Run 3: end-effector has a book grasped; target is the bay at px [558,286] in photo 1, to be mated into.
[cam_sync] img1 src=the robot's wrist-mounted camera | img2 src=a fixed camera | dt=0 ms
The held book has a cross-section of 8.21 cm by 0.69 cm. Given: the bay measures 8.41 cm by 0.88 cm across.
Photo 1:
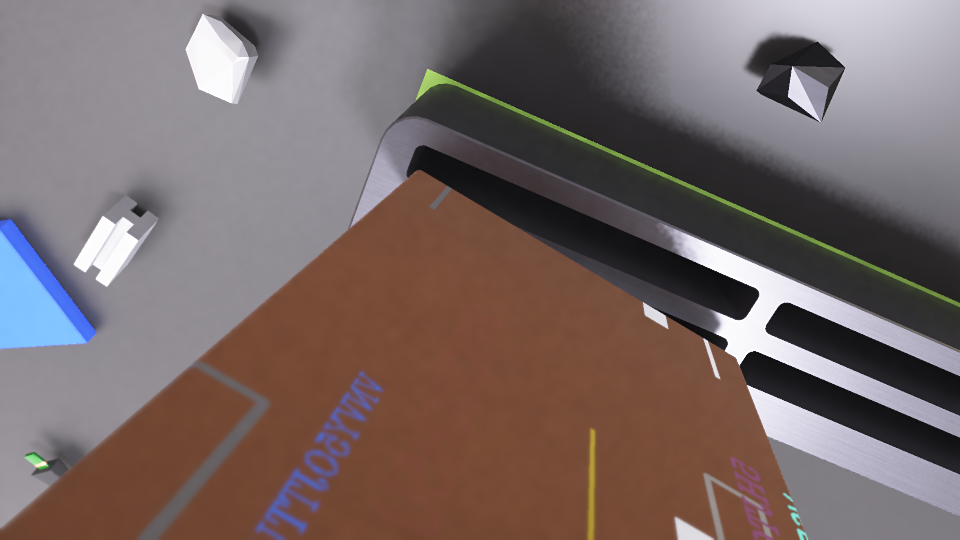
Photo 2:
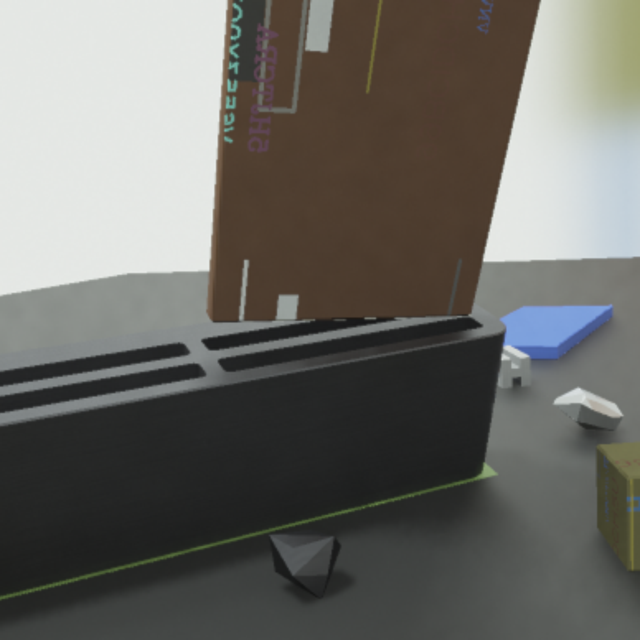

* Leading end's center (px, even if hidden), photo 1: (571,275)
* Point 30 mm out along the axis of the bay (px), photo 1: (561,348)
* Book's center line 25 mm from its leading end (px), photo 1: (566,320)
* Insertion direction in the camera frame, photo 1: [0.08, -0.37, 0.92]
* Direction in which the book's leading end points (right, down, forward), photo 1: [0.16, -0.33, 0.93]
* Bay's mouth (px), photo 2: (335,323)
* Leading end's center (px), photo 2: (343,316)
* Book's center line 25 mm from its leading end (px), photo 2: (355,235)
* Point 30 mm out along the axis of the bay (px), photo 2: (341,228)
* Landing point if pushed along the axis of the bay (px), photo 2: (342,331)
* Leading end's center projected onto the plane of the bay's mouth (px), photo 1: (570,267)

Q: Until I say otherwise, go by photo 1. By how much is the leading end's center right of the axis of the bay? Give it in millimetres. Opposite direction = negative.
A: 3

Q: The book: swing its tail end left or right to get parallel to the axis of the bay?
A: Right

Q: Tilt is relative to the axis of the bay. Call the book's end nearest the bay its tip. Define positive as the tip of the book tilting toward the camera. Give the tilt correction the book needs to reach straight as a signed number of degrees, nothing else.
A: 3

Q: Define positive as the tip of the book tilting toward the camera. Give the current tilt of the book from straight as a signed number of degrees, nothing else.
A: -3

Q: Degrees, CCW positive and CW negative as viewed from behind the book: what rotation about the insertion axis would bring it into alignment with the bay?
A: 6°

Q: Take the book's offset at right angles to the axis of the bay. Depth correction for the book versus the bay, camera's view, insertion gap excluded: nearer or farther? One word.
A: farther

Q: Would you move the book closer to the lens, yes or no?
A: No
